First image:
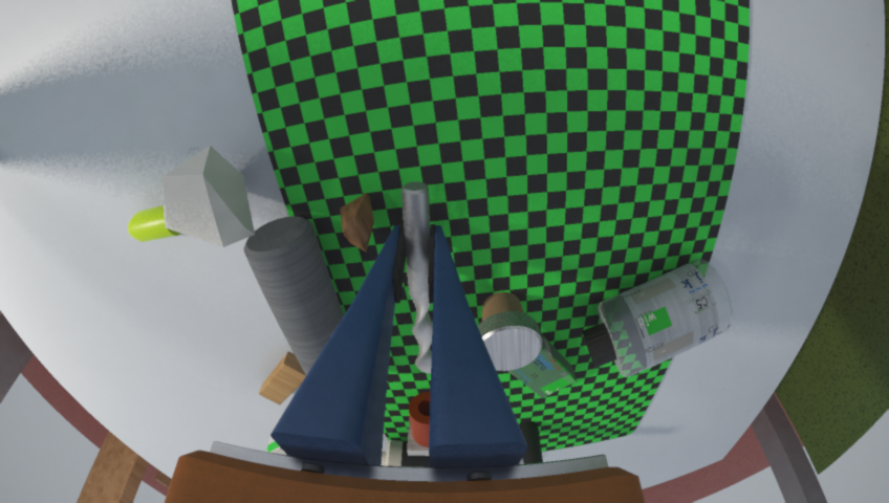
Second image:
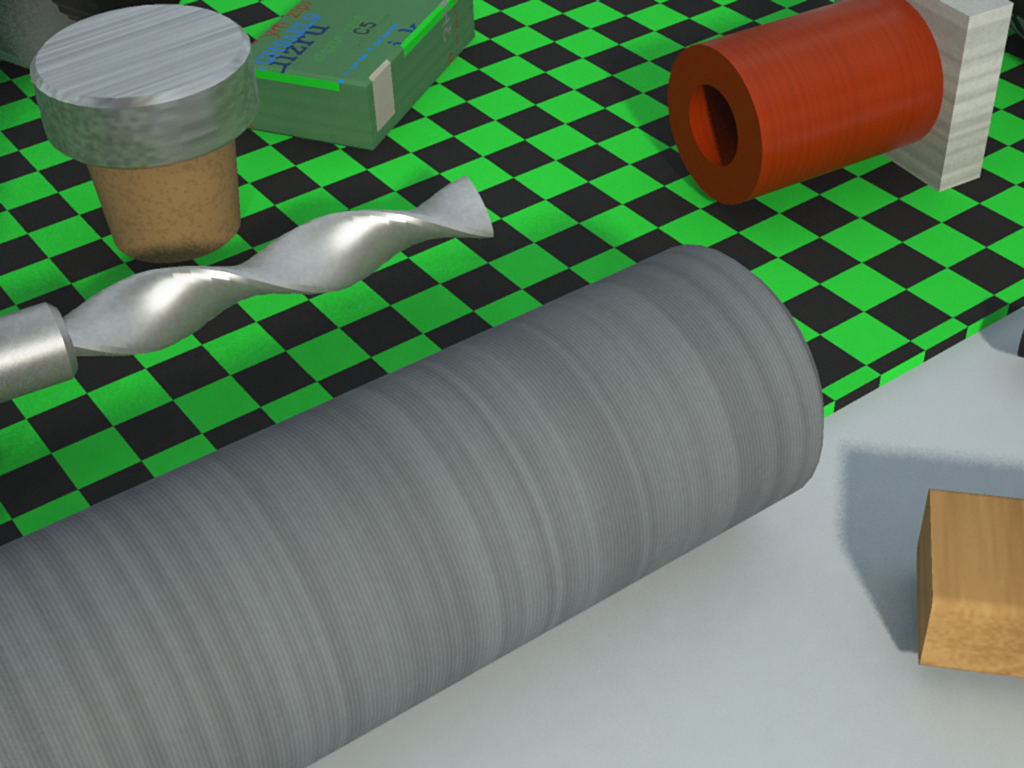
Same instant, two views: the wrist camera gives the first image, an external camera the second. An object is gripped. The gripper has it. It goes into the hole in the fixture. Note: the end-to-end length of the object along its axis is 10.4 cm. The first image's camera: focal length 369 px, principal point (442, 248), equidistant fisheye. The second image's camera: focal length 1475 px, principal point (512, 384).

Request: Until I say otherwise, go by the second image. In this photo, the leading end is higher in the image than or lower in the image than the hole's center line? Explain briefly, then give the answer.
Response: Leading end at (477, 206), hole at (713, 125)
Gap along the axis ≈ 39.2 mm
Pushed straight in, it lands at (715, 129)
Its miss has a component of 4.6 px toward the bottom of the picture
Scale that way ≈ 6.9 px/mm
Offset = 4.6 / 6.9 = 0.7 mm
Final answer: Lower
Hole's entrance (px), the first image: (428, 407)
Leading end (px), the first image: (424, 368)
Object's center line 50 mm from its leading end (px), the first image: (420, 299)
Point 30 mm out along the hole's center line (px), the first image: (426, 379)
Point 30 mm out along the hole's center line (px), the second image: (534, 183)
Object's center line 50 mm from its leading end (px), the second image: (123, 320)
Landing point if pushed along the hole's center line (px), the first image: (427, 407)

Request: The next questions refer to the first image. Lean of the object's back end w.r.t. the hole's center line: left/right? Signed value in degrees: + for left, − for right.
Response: 0
